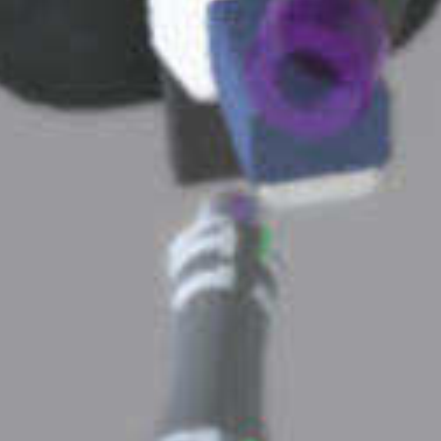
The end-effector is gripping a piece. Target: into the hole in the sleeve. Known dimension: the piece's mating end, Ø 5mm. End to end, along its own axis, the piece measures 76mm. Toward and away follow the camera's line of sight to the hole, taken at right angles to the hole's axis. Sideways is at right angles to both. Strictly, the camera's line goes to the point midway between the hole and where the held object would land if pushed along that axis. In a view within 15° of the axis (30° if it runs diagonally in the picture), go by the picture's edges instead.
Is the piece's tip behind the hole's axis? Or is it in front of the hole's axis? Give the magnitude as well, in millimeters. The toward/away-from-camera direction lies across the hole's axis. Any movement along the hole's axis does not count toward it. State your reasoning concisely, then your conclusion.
Tip at [232, 215], hole at [307, 81]
Gap along the axis ≈ 9.4 mm
Pushed straight in, it lands at [261, 151]
Its miss has a component of 82.8 px away from the viewer
Scale that way ≈ 10.15 px/mm
Offset = 82.8 / 10.15 = 8.2 mm
=> behind, 8.2 mm
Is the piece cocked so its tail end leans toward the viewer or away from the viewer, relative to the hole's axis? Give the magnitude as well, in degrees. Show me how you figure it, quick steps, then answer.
Tip at [232, 215]
20 mm back along its center line: [216, 378]
If it were straight, that would be at [160, 376]
The difference has a component of 16.3 px toward the viewer
At about 10.46 px/mm, that's 16.3 / 10.46 = 1.6 mm
Its tail end leans asin(1.6 / 20) = 5° that way, so its tip points away from the viewer
=> toward, 5°
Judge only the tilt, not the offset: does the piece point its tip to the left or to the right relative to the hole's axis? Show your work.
Tip at [232, 215]
20 mm back along its center line: [216, 378]
If it were straight, that would be at [160, 376]
The difference has a component of 52.0 px to the right
At about 14.36 px/mm, that's 52.0 / 14.36 = 3.6 mm
Its tail end leans asin(3.6 / 20) = 10° that way, so its tip points to the left
=> left
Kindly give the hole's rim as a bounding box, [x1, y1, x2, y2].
[273, 50, 341, 111]
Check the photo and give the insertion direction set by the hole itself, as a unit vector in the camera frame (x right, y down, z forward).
[0.17, -0.60, 0.78]
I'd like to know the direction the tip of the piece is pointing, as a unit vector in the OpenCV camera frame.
[-0.03, -0.61, 0.79]
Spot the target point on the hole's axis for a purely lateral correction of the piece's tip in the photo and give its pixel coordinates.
[280, 144]
